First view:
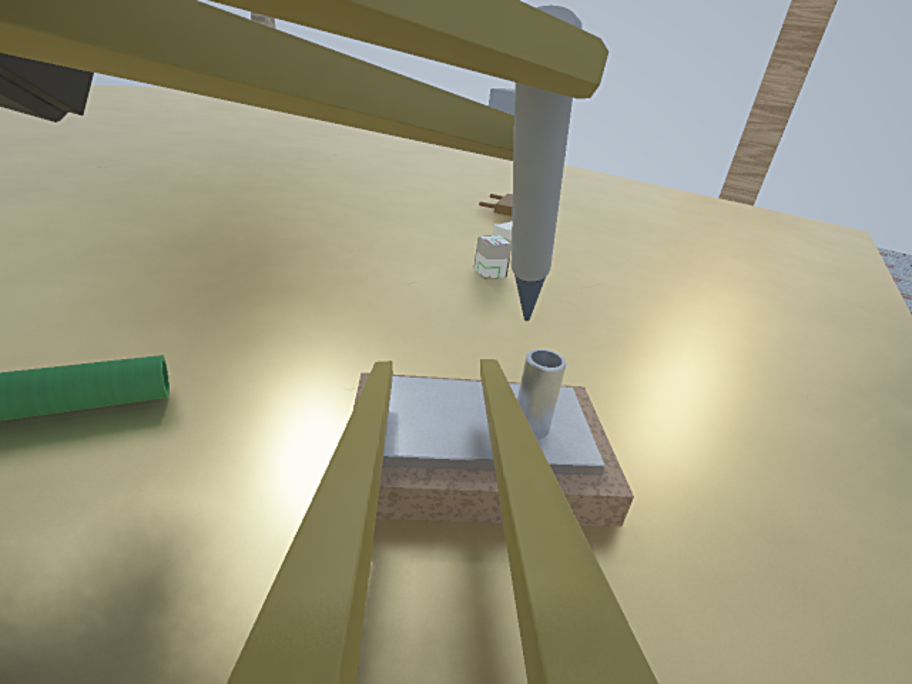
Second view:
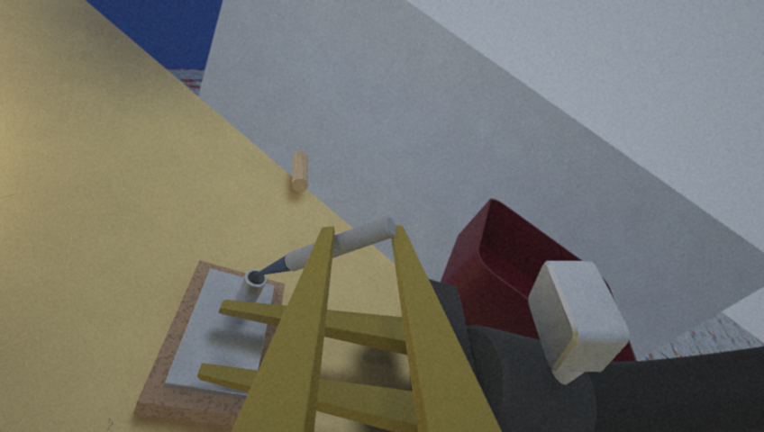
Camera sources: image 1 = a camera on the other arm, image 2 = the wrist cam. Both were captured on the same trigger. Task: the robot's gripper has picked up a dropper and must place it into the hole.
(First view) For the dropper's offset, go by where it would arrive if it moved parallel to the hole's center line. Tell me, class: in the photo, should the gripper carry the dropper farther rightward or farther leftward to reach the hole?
It should carry it farther rightward.

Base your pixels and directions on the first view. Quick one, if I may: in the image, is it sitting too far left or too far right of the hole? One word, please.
left

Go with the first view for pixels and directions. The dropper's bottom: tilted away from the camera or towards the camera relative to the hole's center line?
away

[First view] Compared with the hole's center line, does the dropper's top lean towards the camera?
yes

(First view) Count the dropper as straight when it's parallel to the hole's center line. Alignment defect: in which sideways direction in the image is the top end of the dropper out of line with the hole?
Left
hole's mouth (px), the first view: (546, 358)
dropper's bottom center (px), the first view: (526, 319)
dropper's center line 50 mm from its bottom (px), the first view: (537, 176)
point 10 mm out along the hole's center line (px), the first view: (553, 328)
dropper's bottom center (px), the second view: (257, 274)
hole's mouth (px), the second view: (256, 277)
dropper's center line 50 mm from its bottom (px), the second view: (336, 245)
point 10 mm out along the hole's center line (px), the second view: (262, 265)
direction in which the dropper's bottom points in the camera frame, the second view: [-0.85, 0.32, 0.41]
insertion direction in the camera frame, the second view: [-0.49, 0.71, 0.51]
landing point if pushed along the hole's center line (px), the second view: (250, 288)
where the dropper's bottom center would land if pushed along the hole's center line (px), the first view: (519, 354)
